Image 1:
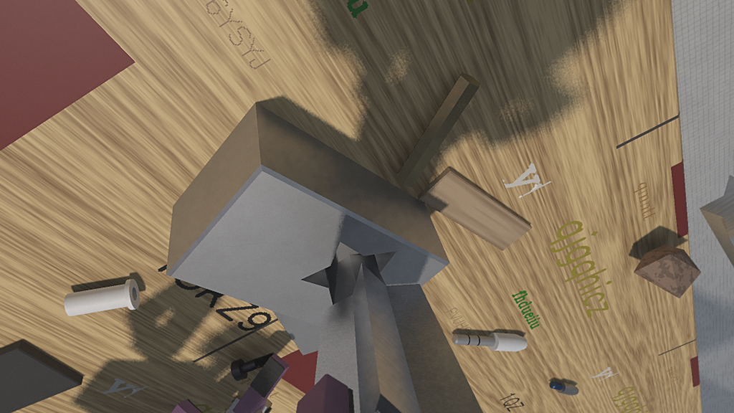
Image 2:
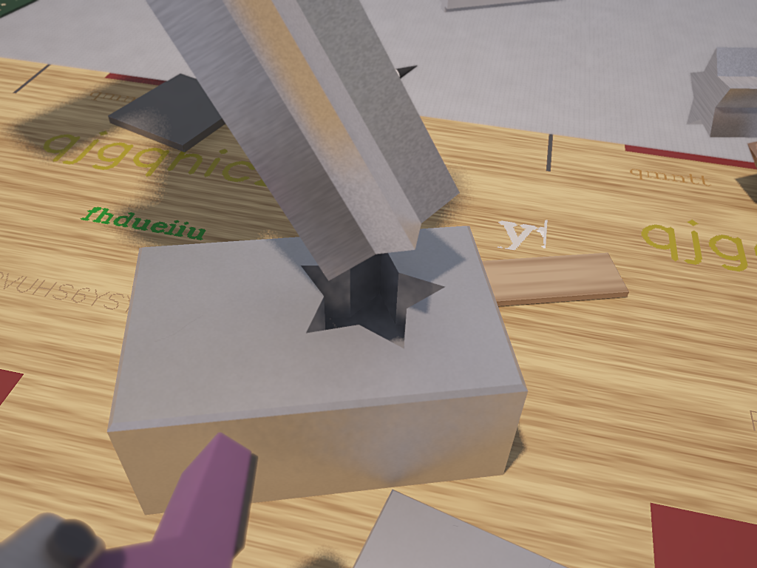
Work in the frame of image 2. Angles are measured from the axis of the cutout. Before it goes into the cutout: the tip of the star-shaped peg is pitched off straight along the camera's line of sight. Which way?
Toward the lens
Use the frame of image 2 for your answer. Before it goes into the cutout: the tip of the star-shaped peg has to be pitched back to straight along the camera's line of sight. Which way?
Away from the lens
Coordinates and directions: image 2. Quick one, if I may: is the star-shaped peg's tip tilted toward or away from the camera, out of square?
Toward
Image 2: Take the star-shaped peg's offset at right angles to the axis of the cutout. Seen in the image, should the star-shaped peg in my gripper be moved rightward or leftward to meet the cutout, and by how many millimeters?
Leftward, 4 mm
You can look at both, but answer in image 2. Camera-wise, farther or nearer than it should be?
Farther
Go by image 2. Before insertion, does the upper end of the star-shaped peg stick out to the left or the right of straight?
left
